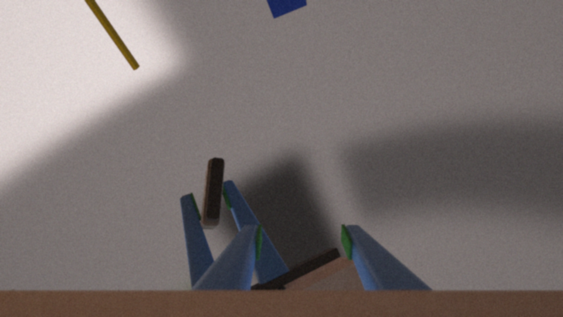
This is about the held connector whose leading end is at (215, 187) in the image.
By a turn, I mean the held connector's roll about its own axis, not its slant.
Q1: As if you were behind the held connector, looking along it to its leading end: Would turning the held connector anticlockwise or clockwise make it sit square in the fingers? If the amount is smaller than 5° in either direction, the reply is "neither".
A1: Clockwise

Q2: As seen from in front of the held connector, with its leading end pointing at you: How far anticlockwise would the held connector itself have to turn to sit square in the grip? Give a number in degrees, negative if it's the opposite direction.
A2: 25

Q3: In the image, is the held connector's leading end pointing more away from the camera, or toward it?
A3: Toward

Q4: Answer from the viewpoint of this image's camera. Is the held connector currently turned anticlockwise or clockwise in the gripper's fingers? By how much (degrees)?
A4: 25° clockwise

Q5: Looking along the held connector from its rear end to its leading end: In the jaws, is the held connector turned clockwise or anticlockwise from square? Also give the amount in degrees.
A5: 25° anticlockwise
